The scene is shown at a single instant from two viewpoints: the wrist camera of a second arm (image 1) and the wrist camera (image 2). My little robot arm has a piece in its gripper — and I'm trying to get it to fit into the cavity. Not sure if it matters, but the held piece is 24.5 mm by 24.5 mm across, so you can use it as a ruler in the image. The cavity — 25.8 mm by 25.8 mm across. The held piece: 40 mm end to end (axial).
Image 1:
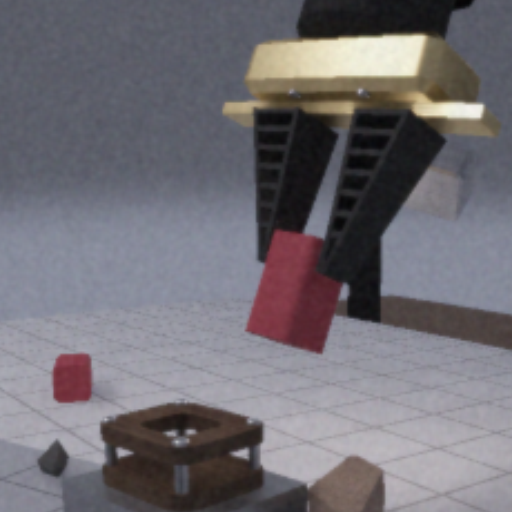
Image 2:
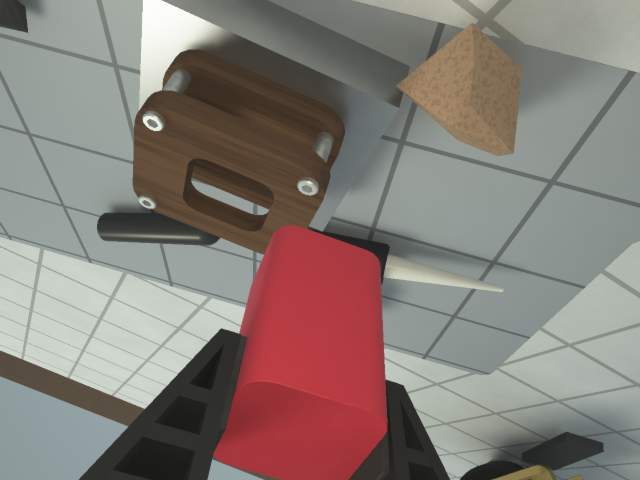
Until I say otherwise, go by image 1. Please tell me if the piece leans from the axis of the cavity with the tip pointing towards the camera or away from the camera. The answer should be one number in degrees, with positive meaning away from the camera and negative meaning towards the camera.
-12
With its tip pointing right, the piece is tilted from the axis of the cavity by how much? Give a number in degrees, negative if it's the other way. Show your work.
Tip at (283, 342)
30 mm back along its center line: (306, 267)
If it were straight, that would be at (283, 263)
The difference has a component of 23.9 px right
At about 2.65 px/mm, that's 23.9 / 2.65 = 9.0 mm
Its back end leans asin(9.0 / 30) = 17° that way, so its tip points left
Final answer: -17
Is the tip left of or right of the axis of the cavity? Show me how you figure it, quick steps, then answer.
Tip at (283, 342), cavity at (180, 424)
Gap along the axis ≈ 31.4 mm
Pushed straight in, it lands at (283, 422)
Its miss has a component of 102.4 px right
Scale that way ≈ 2.59 px/mm
Offset = 102.4 / 2.59 = 39.5 mm
Final answer: Right
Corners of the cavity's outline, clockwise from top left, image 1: (134, 424), (183, 411), (227, 423), (177, 437)
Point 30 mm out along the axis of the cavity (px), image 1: (178, 347)
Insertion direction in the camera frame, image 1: [0.02, 0.97, 0.25]
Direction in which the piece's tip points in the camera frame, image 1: [-0.29, 0.96, 0.05]
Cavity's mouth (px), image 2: (226, 197)
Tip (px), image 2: (313, 279)
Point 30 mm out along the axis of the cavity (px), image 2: (186, 282)
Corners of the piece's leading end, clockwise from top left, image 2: (279, 218), (387, 257), (343, 331), (245, 299)
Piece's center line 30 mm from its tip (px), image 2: (301, 389)
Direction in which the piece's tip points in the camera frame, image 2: [0.06, -0.59, 0.81]
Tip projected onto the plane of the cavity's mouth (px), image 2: (345, 176)
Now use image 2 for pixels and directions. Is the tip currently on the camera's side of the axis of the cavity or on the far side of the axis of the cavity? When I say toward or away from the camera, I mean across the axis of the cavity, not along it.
Camera's side
